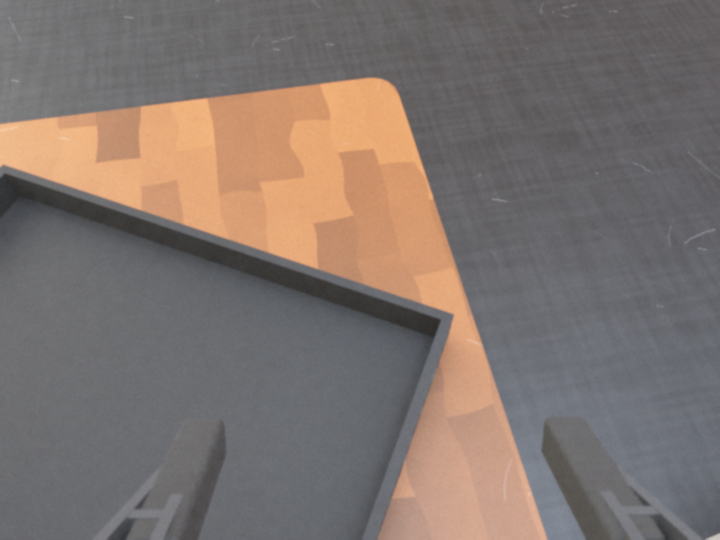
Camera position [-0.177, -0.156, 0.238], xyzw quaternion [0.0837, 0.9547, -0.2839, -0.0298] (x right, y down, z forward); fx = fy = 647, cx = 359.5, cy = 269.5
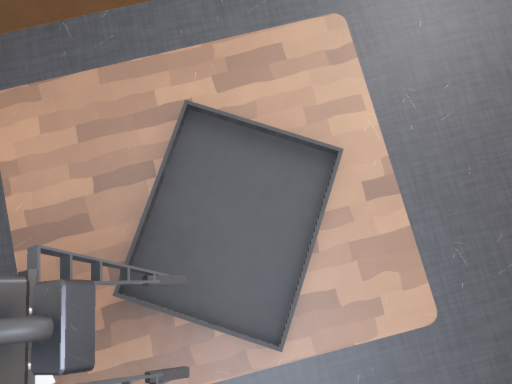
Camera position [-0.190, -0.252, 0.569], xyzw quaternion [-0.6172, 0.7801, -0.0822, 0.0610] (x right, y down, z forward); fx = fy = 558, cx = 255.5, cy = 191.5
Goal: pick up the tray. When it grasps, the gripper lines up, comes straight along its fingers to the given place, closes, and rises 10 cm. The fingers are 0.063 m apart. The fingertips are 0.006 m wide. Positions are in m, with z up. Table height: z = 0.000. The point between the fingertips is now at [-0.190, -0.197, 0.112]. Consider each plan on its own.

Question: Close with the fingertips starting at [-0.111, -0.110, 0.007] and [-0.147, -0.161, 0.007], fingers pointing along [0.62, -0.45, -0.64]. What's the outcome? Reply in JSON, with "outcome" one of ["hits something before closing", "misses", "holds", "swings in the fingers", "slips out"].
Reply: {"outcome": "hits something before closing"}

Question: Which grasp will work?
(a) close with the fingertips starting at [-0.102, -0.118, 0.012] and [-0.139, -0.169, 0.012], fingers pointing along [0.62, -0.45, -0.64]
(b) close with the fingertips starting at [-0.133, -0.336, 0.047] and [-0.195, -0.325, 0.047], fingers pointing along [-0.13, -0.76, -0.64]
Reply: (a)
